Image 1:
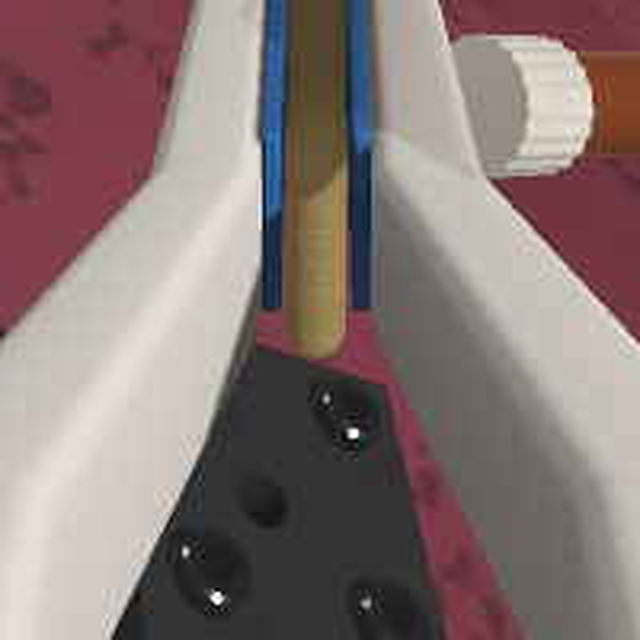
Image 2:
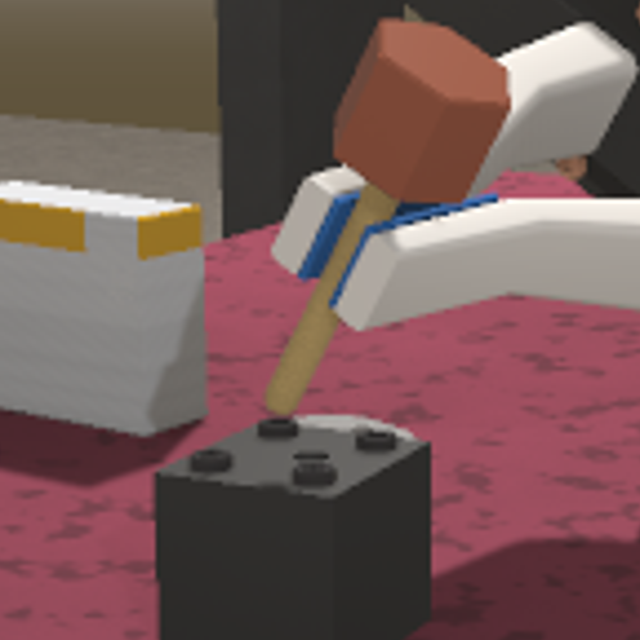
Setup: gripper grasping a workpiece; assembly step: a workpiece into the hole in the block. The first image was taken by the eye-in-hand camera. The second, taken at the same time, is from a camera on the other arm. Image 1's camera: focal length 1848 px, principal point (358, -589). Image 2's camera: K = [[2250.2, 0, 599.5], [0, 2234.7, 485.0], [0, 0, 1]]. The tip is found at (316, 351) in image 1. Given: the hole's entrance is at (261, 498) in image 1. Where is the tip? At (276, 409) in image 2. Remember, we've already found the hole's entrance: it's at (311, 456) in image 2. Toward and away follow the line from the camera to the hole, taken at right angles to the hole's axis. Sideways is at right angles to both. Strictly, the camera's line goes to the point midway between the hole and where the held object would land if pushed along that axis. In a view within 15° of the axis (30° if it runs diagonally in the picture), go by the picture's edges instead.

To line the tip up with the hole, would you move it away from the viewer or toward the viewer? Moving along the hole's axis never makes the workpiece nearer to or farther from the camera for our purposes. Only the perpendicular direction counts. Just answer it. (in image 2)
away
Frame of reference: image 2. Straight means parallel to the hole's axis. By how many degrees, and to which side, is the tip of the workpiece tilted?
22° to the left
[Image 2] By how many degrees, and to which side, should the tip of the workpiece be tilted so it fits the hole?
22° to the right
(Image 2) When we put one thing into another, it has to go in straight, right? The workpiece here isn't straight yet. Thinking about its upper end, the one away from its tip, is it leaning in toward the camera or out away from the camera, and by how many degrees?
In toward the camera, 22 degrees.
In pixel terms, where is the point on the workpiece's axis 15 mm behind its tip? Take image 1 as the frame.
(316, 179)
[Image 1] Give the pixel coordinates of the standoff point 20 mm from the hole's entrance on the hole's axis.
(400, 301)
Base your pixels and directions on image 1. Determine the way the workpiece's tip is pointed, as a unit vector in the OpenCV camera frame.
[0.00, 0.98, 0.20]
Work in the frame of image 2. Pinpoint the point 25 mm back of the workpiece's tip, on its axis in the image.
(348, 261)
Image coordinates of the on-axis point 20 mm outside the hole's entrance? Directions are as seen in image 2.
(309, 311)
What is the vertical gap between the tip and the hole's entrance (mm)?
8.0
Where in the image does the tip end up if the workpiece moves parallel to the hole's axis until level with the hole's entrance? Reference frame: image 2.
(277, 468)
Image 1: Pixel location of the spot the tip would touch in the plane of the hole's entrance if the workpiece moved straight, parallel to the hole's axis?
(263, 425)
